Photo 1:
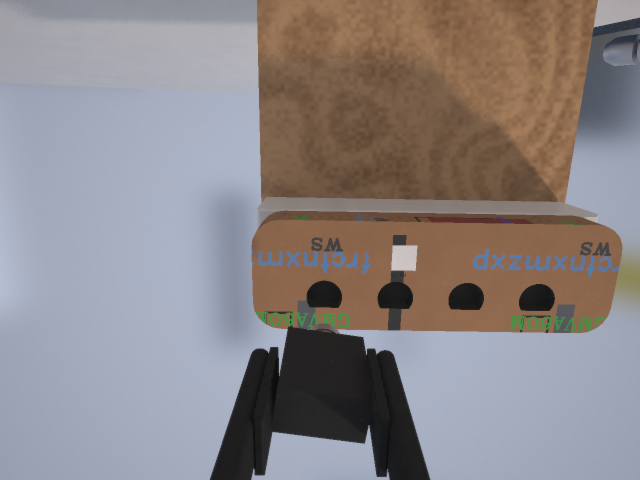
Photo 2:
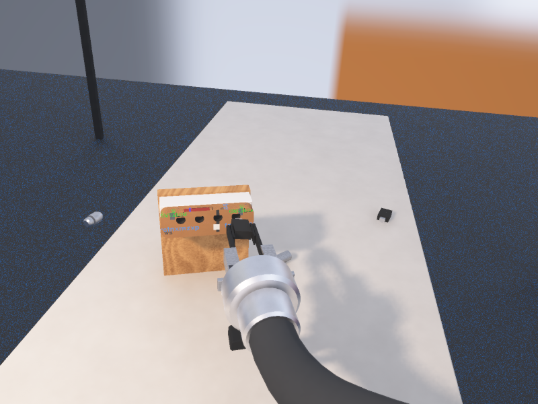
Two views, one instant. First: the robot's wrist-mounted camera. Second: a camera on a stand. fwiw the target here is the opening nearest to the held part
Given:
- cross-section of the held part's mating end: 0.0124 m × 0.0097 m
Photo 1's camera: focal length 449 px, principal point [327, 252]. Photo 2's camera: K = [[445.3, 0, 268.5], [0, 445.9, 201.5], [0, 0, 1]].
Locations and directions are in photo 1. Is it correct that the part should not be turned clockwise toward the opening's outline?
Yes
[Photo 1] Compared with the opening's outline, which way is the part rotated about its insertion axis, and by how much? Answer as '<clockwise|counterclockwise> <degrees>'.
clockwise 8
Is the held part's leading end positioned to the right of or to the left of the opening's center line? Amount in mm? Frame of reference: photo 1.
0.2 mm left
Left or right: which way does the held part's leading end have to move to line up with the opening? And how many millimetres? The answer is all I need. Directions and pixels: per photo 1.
0.2 mm right
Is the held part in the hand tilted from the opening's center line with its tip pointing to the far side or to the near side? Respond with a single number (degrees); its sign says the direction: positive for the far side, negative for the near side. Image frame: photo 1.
-1
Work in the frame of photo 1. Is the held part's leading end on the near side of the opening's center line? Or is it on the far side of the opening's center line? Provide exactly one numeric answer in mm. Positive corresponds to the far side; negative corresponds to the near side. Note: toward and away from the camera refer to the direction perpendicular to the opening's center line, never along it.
6.3
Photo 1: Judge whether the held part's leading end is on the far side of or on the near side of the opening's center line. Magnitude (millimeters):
6.3 mm to the far side
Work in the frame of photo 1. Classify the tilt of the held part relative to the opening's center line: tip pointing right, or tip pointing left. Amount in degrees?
0 degrees
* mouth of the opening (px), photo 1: [324, 297]
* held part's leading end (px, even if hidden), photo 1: [322, 339]
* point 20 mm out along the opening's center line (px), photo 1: [324, 319]
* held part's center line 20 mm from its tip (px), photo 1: [322, 371]
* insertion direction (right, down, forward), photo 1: [0.00, -0.27, 0.96]
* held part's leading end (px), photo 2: [238, 220]
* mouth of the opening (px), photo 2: [236, 216]
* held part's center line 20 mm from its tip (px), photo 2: [240, 227]
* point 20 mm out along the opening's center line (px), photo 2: [238, 223]
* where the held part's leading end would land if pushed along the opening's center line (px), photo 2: [236, 212]
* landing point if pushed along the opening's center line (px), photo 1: [323, 312]
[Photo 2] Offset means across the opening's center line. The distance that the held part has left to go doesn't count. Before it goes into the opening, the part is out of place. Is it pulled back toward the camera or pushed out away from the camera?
Pulled back
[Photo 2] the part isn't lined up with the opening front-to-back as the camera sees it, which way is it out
forward, toward the camera
